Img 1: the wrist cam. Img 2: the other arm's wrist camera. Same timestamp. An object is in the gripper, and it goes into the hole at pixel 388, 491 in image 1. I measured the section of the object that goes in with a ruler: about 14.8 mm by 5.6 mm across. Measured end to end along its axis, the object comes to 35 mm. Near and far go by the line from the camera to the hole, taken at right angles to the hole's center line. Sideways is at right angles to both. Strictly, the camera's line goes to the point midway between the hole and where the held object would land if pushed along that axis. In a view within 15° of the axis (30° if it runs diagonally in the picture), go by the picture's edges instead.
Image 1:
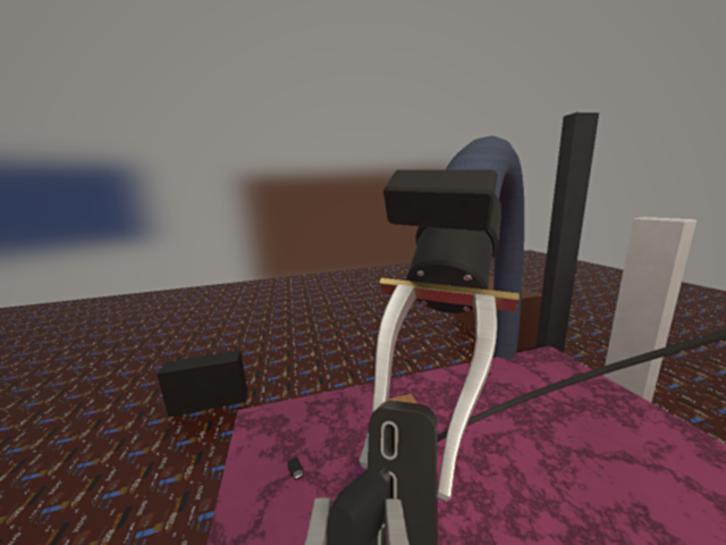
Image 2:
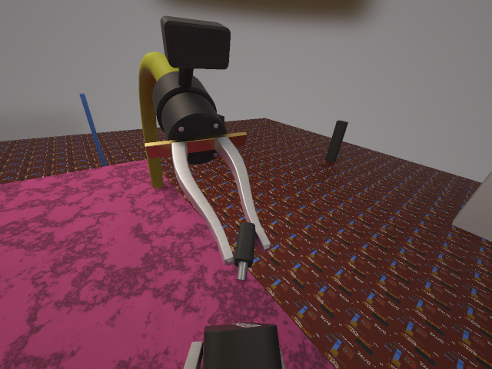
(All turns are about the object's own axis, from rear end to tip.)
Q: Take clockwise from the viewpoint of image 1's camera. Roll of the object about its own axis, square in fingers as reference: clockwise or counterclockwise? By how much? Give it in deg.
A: clockwise, 8°
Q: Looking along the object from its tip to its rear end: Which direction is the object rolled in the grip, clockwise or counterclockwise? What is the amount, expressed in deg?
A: counterclockwise, 8°
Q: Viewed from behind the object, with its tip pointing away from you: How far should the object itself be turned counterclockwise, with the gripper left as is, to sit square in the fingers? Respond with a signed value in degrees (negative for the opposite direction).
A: 8
